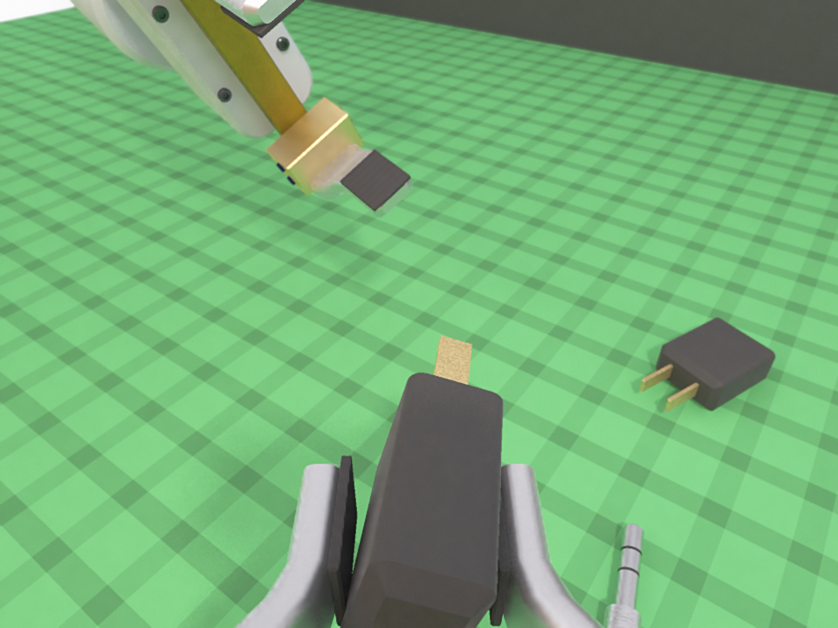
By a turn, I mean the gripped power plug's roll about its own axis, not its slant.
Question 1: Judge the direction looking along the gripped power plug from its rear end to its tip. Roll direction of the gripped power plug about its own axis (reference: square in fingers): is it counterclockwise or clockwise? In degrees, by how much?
clockwise, 14.4 degrees
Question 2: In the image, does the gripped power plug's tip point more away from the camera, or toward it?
away
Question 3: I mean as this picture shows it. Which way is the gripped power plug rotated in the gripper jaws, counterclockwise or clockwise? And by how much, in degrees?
clockwise, 14.4 degrees
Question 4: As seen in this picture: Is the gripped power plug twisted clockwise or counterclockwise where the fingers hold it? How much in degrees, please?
clockwise, 14.4 degrees
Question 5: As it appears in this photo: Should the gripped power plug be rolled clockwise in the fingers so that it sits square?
no
